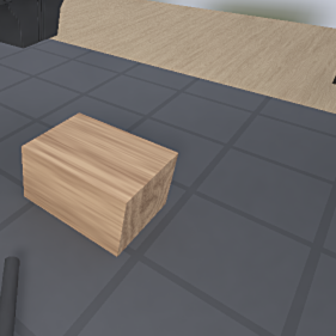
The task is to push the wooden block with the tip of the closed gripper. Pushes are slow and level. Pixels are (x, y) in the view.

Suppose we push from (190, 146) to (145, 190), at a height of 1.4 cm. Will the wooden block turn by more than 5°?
Yes
